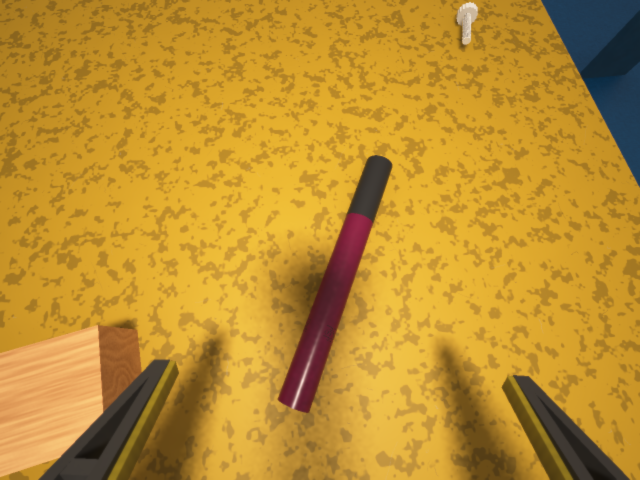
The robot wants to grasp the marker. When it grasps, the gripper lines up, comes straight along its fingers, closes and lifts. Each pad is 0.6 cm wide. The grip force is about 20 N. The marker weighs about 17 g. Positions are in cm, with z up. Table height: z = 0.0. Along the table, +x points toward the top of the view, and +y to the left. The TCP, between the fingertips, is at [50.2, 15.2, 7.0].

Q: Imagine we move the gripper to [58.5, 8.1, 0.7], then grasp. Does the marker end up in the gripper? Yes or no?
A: No

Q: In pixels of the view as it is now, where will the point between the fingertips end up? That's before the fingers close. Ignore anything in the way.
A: [451, 210]

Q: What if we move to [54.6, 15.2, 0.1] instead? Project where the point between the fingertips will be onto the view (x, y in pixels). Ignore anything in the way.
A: [329, 278]
